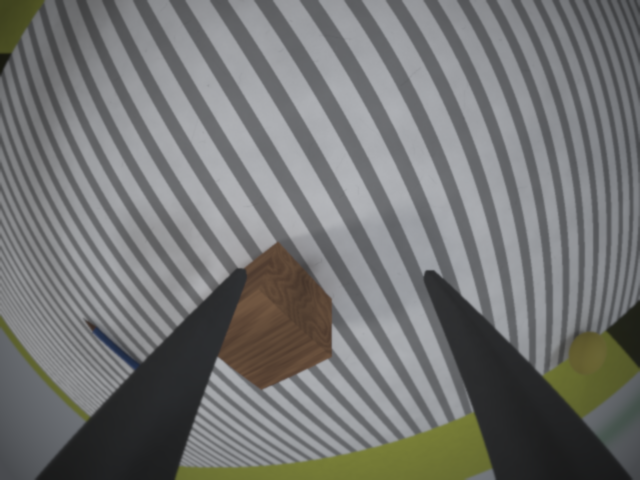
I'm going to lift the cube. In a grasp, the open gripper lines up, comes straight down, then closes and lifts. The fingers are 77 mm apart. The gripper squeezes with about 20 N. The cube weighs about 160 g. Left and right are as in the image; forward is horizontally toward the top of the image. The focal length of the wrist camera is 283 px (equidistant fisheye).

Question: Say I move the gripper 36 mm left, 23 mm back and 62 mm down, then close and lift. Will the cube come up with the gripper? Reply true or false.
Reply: false
